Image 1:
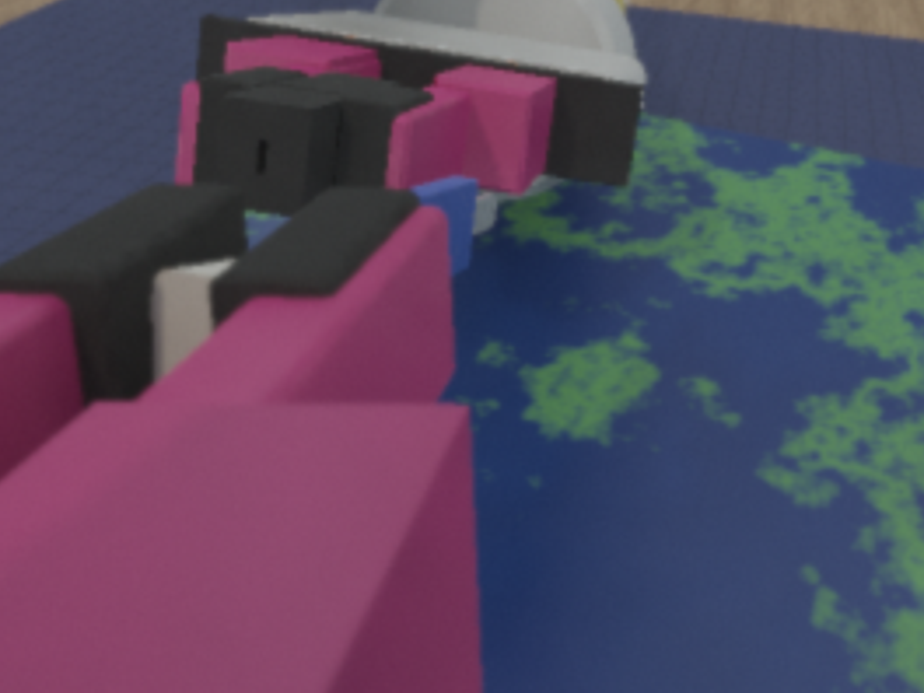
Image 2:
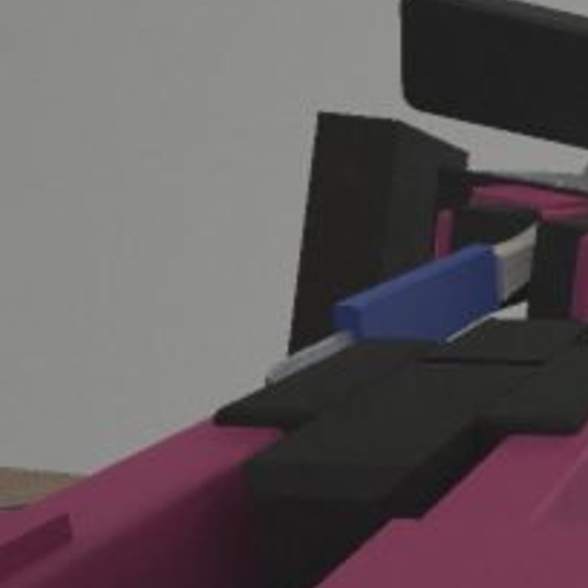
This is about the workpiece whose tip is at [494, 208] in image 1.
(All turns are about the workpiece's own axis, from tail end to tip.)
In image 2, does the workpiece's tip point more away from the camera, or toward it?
toward
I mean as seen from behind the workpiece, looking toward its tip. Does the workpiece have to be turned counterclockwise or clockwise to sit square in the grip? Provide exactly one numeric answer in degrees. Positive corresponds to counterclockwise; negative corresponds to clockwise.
6
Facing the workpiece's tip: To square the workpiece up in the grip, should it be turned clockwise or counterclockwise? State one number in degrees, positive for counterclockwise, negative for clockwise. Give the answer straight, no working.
-6
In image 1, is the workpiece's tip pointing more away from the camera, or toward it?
away
